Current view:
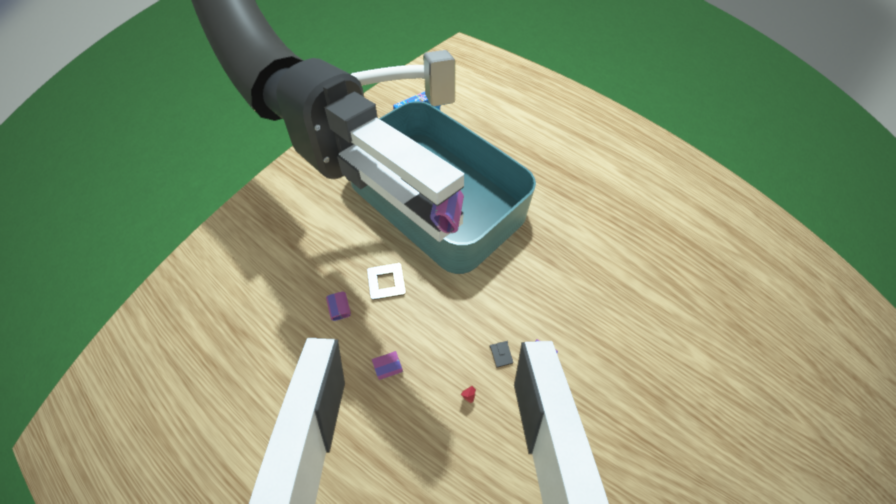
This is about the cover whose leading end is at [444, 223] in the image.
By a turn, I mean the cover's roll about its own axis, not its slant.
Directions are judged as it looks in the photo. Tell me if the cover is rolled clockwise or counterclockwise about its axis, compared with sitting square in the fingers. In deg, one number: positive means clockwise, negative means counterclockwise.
-24
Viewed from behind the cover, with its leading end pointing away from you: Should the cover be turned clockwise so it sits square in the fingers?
No
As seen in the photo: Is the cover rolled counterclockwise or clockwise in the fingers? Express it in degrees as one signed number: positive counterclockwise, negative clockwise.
24
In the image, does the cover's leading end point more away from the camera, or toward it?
Toward
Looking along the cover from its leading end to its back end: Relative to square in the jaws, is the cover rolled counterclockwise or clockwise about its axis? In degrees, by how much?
24° counterclockwise
